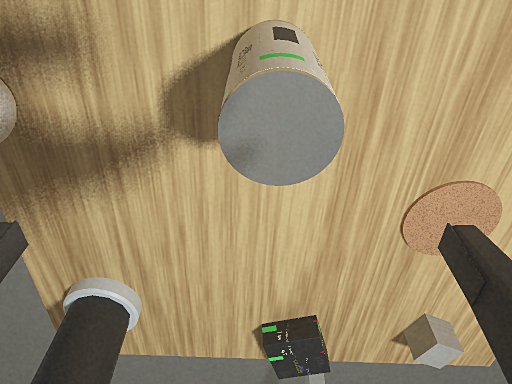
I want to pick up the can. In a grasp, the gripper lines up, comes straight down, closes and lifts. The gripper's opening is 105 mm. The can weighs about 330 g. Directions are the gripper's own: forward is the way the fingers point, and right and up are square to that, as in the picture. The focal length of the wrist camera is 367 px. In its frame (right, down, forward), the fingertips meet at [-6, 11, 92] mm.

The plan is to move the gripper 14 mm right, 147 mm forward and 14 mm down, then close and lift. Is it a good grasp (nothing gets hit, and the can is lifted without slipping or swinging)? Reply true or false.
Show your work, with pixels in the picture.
Open fingertips: [183, 86] and [358, 87]
Their height above the table: 80 mm
Way in: clear.
The fingers overlap it by 42 mm from their tips.
Width at the pads: 63 mm
Once gripped, the pads press on it about 10° from head-on.
Weight: about 330 g
Center of mass: [276, 92], 11 mm horizontally from the middle of where it's gripped
The pads can hold that.
Answer: true
